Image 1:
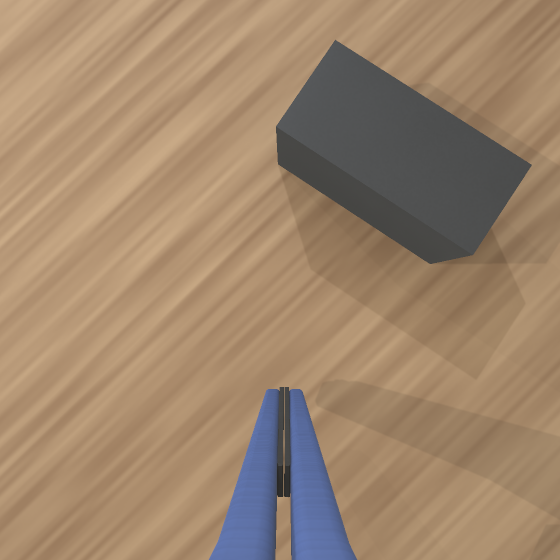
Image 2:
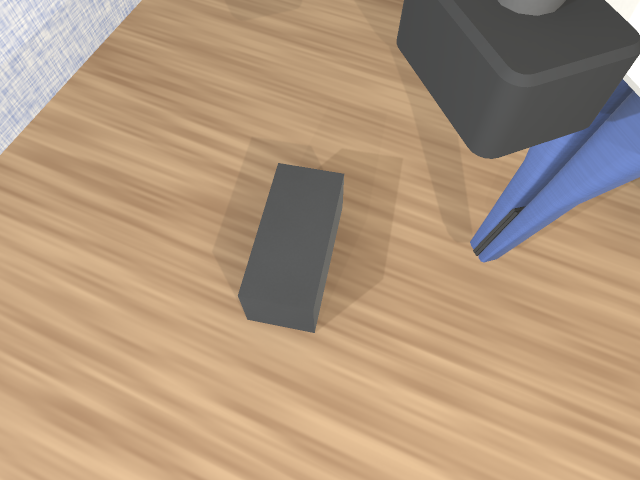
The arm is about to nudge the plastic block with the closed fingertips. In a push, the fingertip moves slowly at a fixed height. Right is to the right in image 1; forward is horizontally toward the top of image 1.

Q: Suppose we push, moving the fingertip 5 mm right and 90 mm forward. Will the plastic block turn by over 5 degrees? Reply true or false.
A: true

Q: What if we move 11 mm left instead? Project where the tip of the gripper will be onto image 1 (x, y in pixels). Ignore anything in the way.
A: (249, 399)

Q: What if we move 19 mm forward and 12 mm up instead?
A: (284, 346)

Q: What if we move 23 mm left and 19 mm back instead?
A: (210, 458)
